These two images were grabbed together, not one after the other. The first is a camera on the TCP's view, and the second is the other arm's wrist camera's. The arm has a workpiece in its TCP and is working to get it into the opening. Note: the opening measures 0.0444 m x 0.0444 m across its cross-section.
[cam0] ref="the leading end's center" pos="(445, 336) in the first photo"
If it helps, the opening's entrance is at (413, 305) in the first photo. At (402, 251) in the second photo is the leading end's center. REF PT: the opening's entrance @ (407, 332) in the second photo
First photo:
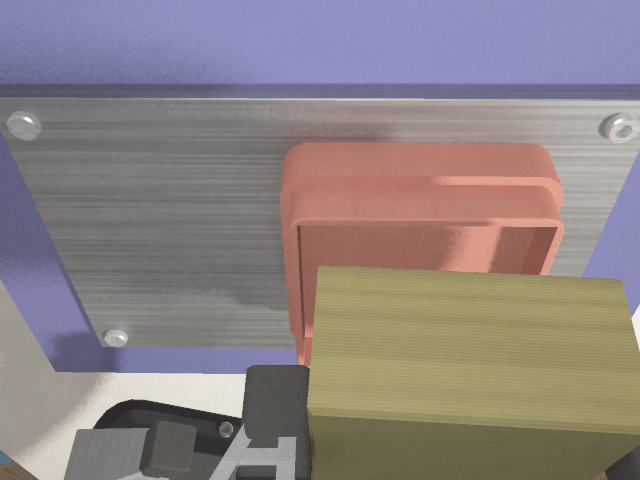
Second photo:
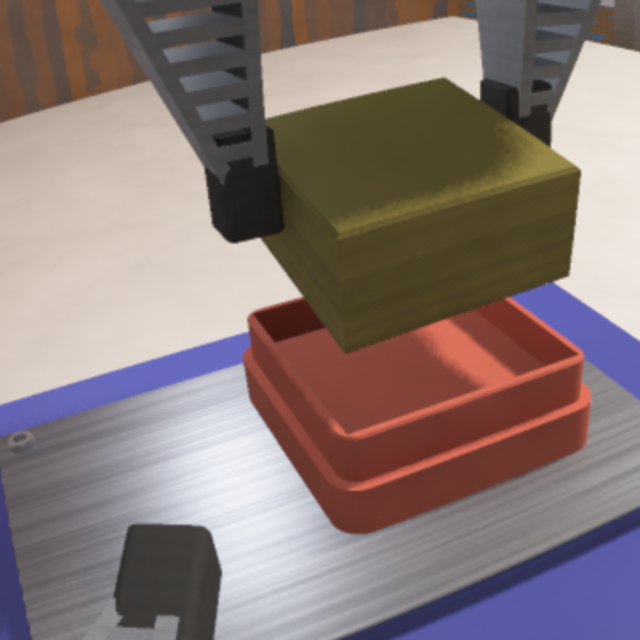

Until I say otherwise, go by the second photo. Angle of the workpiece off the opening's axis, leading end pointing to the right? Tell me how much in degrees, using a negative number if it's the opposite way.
-1
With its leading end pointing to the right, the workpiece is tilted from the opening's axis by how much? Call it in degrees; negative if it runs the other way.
-1
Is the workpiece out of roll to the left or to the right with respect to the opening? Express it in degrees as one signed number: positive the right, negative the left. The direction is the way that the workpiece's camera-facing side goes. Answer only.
0
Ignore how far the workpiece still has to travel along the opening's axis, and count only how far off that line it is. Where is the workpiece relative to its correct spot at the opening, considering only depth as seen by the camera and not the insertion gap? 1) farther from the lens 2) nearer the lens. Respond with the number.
1
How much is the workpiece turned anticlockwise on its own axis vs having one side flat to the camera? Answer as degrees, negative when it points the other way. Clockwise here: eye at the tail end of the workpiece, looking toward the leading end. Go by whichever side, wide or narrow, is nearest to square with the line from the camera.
+27
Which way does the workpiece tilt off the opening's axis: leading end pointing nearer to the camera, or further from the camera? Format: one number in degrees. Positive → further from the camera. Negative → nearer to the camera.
+9
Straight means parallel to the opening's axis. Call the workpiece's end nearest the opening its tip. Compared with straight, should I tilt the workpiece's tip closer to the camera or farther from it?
Closer to the camera.
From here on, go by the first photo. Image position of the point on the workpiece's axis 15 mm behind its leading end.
(450, 421)
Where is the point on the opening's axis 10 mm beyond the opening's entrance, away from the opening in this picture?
(418, 348)
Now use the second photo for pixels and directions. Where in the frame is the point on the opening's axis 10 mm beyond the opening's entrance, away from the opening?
(405, 283)
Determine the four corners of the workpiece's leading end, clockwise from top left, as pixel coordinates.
(256, 229), (443, 176), (563, 278), (347, 353)
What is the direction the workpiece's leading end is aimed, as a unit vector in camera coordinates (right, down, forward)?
[0.04, 0.75, 0.66]
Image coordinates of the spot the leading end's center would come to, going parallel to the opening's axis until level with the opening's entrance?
(405, 310)
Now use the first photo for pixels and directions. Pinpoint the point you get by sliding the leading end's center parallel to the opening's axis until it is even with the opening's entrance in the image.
(437, 281)
